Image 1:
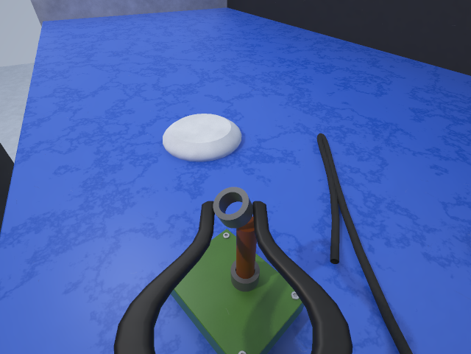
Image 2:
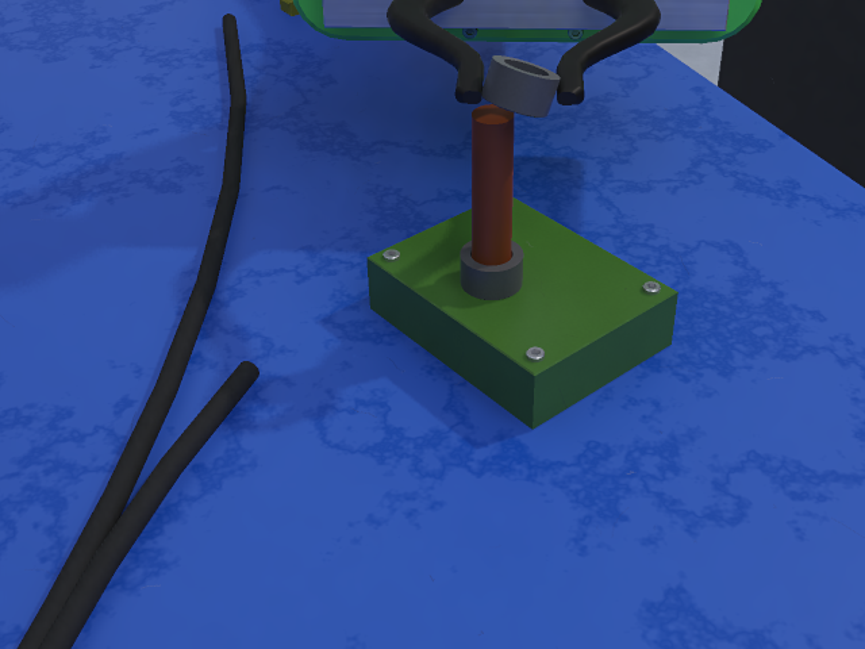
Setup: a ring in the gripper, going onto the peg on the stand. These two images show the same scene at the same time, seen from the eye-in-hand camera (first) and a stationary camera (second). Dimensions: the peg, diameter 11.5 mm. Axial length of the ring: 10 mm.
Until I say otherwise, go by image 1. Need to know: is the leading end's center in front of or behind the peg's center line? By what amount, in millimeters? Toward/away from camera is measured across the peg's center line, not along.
3.5 mm behind

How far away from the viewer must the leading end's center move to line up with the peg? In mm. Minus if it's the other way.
-3.5

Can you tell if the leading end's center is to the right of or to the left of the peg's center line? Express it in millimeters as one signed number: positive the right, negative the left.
-5.8

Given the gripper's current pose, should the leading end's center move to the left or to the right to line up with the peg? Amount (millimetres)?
5.8 mm right

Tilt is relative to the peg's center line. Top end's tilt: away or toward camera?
toward

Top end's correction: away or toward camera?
away

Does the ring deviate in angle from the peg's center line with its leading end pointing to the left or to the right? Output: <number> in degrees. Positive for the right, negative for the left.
16

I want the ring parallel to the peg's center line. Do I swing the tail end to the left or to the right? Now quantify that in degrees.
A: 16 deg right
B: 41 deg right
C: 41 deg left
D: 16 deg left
A

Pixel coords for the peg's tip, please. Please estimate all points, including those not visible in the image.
[247, 223]

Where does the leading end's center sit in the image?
[236, 212]

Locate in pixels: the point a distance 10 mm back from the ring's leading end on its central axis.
[230, 203]

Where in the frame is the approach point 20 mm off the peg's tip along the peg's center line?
[248, 195]

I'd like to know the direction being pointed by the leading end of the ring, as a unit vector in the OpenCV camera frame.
[0.28, 0.55, 0.79]

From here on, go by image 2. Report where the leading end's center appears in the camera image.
[514, 105]

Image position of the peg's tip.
[492, 114]

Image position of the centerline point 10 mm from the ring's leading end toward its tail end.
[526, 68]

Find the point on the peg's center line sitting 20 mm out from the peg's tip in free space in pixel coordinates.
[493, 43]

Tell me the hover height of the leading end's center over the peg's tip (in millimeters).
4.5

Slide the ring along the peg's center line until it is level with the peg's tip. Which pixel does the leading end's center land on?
[513, 121]

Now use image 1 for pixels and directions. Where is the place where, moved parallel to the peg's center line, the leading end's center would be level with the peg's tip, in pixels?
[236, 217]
